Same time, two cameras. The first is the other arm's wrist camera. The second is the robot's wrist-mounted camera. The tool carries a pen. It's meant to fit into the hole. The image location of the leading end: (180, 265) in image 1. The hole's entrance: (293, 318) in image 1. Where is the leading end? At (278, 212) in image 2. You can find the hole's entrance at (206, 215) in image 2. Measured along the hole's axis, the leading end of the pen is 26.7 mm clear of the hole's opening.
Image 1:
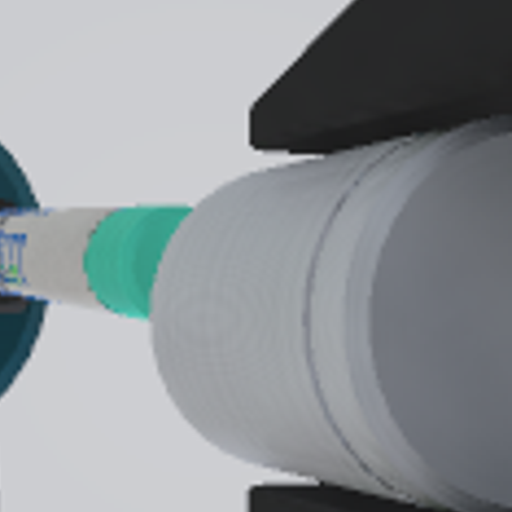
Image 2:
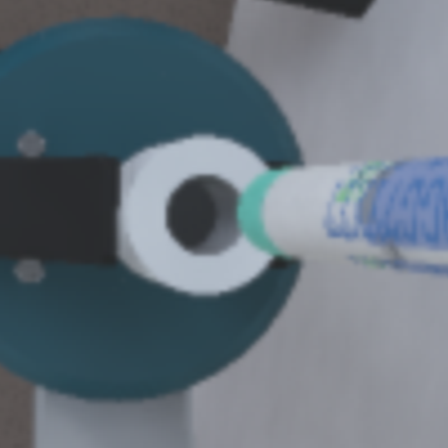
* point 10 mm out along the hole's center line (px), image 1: (242, 318)
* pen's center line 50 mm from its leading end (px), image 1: (41, 254)
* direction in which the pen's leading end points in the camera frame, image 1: [0.33, 0.06, -0.94]
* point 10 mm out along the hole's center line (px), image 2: (218, 215)
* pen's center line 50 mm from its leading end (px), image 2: (416, 215)
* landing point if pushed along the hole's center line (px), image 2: (239, 211)
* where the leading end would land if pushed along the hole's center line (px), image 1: (302, 254)
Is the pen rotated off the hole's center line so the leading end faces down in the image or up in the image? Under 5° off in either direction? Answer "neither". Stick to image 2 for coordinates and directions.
neither
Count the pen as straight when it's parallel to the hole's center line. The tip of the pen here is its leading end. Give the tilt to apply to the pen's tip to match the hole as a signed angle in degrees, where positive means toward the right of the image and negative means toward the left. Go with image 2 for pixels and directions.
+3°
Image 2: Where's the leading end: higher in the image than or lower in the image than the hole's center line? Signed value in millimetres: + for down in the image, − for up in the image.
-0.5
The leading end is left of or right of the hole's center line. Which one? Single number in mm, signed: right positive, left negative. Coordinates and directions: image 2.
4.4
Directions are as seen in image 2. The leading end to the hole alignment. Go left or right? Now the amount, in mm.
left, 4.4 mm
